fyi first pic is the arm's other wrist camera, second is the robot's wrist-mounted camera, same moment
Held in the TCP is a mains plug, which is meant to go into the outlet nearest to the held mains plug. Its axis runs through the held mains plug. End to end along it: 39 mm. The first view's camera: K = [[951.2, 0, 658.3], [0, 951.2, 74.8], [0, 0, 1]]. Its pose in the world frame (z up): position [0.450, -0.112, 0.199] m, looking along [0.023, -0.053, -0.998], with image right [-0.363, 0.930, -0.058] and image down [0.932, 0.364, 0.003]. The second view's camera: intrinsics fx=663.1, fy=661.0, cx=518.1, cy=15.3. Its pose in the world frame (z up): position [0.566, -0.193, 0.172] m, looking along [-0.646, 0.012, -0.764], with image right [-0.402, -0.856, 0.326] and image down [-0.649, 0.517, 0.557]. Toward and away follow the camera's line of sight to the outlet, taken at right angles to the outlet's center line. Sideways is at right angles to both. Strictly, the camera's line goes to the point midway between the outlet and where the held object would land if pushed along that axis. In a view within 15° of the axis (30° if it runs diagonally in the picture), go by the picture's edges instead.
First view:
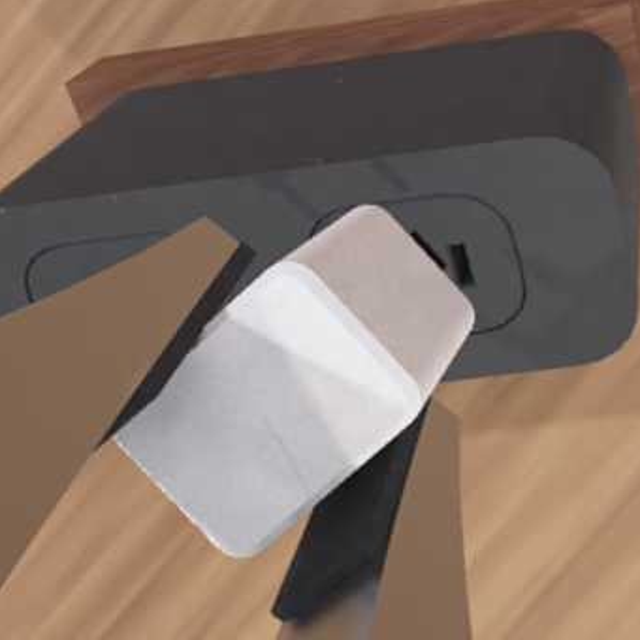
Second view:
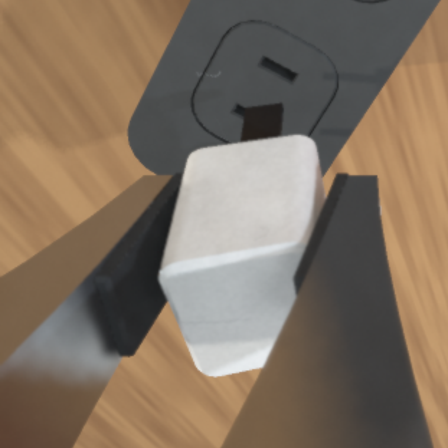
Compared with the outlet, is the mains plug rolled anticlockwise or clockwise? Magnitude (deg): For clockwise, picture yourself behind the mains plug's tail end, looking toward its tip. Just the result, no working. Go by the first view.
33° anticlockwise
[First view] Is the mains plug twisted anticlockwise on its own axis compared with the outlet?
Yes
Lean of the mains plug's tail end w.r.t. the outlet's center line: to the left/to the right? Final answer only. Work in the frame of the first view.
Left
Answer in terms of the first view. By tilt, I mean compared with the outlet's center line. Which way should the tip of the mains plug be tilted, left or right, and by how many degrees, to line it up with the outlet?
Left, 9 degrees
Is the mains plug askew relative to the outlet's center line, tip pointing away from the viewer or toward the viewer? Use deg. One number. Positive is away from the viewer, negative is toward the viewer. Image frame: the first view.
14
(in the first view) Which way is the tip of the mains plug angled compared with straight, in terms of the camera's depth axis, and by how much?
Away from the camera, 14°
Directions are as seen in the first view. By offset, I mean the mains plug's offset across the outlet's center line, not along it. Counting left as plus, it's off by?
2.7 mm
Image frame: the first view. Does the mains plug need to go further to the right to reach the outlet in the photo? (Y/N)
Y
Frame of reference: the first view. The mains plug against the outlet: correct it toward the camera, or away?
away
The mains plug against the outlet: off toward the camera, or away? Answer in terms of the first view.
toward the camera
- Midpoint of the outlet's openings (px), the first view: (418, 272)
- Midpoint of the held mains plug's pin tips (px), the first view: (393, 280)
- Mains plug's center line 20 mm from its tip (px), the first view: (336, 339)
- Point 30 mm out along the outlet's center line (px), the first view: (356, 424)
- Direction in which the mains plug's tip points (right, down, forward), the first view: [0.04, -0.11, 0.99]
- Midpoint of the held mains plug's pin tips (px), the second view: (271, 133)
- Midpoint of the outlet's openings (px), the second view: (264, 93)
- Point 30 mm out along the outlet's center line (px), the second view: (196, 189)
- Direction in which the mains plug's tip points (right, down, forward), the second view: [-0.24, -0.52, 0.82]
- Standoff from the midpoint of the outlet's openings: 9.5 mm
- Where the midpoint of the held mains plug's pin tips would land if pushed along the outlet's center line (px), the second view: (287, 107)
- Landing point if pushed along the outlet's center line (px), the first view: (410, 241)
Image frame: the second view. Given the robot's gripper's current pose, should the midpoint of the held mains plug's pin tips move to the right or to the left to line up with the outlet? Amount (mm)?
5.2 mm left
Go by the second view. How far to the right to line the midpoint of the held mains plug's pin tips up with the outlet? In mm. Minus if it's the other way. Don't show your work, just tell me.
-5.2
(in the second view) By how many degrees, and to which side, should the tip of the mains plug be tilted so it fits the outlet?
17° to the right
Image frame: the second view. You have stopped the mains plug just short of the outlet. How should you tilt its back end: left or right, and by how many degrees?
Left, 17°
